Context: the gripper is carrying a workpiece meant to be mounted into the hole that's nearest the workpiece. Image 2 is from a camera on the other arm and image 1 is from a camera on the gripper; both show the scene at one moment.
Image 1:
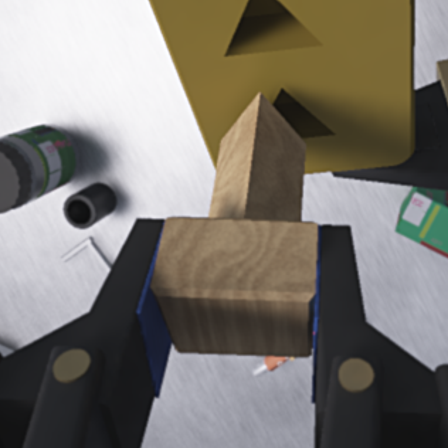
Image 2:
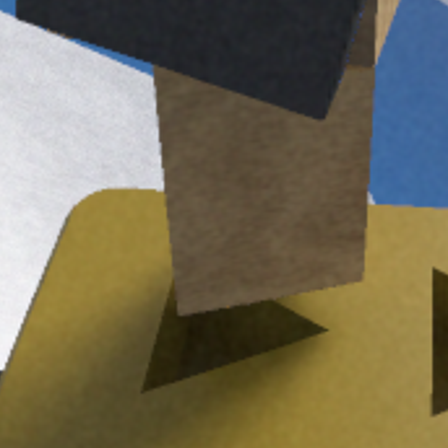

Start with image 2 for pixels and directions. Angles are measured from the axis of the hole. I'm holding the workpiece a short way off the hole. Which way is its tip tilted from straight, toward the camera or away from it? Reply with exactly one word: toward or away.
toward

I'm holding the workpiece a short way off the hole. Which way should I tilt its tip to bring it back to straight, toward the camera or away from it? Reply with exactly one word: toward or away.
away

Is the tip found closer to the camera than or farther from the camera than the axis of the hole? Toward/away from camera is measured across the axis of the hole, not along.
Farther

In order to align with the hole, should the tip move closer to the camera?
Yes

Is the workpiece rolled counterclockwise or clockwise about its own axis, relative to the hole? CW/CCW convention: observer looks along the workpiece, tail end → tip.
Clockwise
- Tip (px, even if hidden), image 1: (263, 123)
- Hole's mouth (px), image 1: (289, 123)
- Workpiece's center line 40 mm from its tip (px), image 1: (242, 295)
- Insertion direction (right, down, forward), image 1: [-0.05, -0.75, 0.66]
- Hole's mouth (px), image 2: (216, 321)
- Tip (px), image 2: (259, 270)
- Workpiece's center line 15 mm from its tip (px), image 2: (255, 151)
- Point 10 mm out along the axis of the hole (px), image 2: (209, 252)
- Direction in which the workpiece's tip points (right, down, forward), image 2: [-0.01, 0.82, 0.57]
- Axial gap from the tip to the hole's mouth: 2.5 mm
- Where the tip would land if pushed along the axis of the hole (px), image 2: (260, 286)
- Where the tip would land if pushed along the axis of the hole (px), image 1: (263, 114)
